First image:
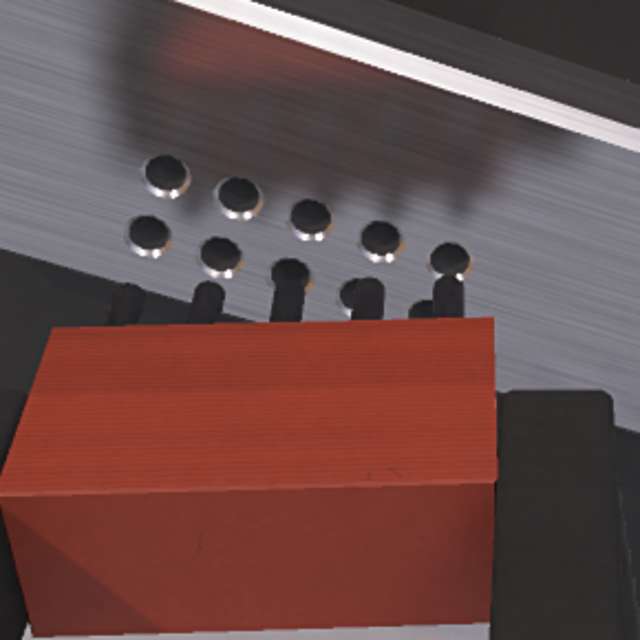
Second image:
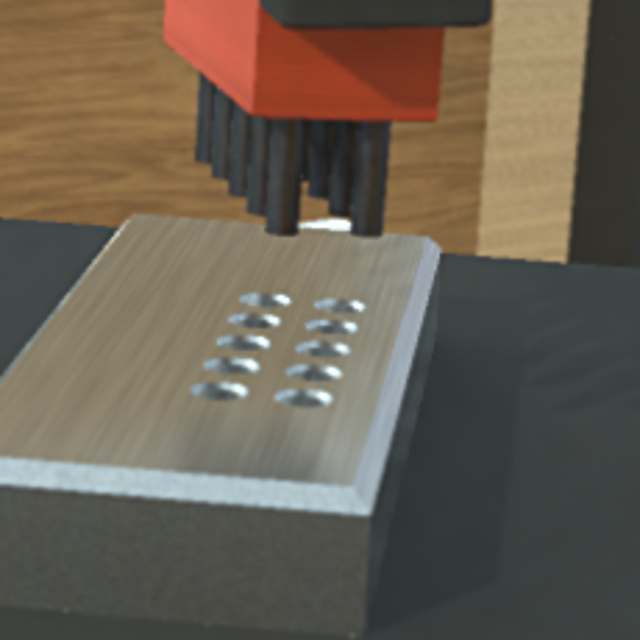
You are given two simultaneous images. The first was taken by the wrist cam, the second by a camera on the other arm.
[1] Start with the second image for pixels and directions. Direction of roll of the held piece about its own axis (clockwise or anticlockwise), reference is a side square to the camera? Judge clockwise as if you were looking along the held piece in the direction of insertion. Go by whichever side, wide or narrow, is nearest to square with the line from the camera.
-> anticlockwise
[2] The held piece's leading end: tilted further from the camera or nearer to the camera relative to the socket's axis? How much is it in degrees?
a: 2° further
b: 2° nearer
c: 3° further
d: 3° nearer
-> b
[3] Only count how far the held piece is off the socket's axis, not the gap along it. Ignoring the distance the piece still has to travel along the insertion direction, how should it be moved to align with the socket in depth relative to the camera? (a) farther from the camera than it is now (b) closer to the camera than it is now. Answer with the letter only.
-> b
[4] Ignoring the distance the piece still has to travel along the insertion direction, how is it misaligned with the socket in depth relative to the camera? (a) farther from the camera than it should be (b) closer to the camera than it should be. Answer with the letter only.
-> a
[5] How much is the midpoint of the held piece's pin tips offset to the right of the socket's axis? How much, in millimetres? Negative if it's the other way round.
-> -1
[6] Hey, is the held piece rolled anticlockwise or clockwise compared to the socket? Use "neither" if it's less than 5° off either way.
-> anticlockwise
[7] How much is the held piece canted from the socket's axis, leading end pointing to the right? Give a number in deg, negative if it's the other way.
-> -1
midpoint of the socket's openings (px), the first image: [300, 249]
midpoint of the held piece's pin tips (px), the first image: [293, 323]
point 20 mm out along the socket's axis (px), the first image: [278, 354]
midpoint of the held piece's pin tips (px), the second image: [283, 195]
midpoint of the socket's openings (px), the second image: [283, 345]
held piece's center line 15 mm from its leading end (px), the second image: [293, 40]
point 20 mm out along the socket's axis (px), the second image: [291, 147]
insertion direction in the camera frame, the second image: [-0.06, 0.92, 0.38]
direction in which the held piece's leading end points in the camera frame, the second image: [-0.08, 0.93, 0.35]
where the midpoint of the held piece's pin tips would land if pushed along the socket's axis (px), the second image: [277, 343]
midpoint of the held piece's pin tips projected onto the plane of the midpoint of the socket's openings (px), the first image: [308, 246]
